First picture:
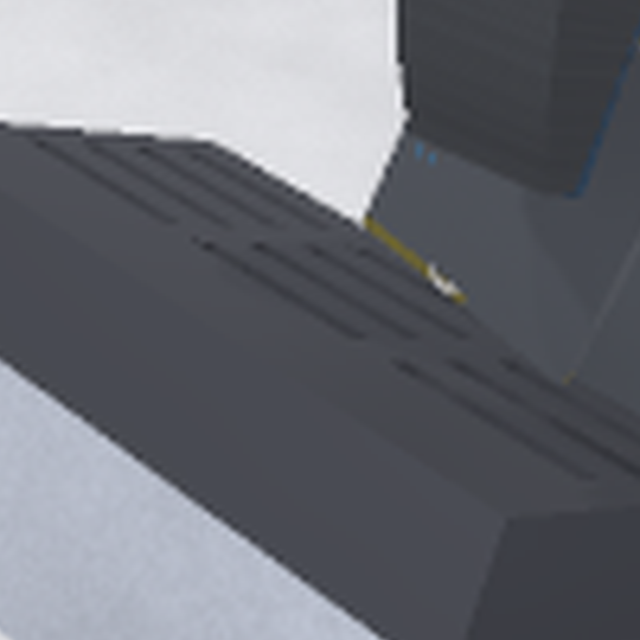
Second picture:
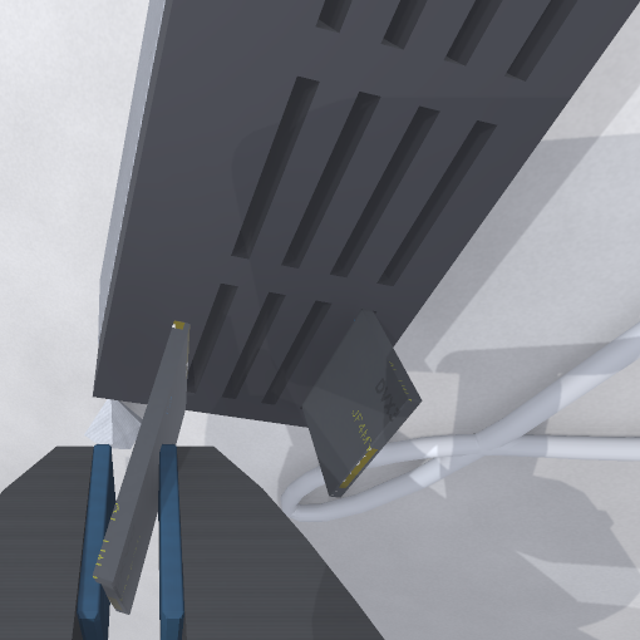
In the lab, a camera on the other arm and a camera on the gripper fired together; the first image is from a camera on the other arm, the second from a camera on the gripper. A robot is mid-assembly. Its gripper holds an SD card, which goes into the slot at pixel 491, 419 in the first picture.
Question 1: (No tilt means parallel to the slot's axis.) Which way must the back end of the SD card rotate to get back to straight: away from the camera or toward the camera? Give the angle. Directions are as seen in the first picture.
Away from the camera, 21°
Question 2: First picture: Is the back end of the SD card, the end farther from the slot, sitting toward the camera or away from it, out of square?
Toward the camera
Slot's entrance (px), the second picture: [207, 343]
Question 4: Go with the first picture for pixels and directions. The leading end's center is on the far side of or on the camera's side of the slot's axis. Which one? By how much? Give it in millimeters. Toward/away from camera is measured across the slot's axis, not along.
Camera's side, 3 mm
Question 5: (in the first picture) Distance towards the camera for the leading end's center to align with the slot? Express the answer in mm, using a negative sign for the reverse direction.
-3
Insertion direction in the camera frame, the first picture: [-0.30, 0.93, 0.22]
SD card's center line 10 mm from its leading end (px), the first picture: [505, 215]
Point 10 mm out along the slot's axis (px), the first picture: [526, 318]
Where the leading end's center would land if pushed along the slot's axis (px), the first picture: [428, 407]
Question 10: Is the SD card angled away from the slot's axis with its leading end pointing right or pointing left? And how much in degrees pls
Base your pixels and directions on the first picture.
Left, 6 deg
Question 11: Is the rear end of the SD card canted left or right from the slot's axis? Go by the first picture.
Right
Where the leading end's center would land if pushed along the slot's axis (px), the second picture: [178, 325]
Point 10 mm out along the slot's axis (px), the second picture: [212, 385]
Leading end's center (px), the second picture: [181, 369]
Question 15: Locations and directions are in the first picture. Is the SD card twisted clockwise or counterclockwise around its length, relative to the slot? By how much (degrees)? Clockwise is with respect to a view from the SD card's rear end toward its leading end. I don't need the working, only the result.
Counterclockwise, 12 deg
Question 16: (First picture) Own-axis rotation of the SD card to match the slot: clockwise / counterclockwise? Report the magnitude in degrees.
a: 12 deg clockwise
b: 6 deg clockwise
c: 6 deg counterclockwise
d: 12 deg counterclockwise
a
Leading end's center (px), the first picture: [464, 300]
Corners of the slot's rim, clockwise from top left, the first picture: [389, 362], [409, 362], [600, 479], [581, 480]
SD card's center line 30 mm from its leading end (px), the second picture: [119, 581]
